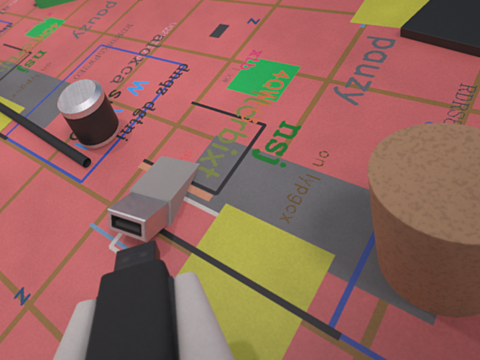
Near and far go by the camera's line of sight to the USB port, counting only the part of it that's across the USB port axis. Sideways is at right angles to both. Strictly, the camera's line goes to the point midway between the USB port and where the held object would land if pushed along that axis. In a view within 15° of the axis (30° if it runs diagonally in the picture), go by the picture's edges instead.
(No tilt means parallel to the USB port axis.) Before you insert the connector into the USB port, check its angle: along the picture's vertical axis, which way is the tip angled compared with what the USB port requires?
Up

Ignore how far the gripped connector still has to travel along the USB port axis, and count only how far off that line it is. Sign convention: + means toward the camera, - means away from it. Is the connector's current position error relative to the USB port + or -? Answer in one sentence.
The error is +.

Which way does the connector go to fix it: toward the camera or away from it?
Away from the camera, 10.4 mm.

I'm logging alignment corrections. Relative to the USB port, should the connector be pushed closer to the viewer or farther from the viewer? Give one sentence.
It should be pushed farther from the viewer.

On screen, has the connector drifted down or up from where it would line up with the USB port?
Down

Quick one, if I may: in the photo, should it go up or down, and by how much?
Up, 8.3 mm

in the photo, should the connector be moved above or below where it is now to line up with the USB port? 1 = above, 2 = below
1

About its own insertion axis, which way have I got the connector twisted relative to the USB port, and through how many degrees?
Counterclockwise, through 18.6 degrees.

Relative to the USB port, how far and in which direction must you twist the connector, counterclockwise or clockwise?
Twist it 18.6° clockwise.

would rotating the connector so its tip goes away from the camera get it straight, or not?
no

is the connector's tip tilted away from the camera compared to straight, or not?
yes
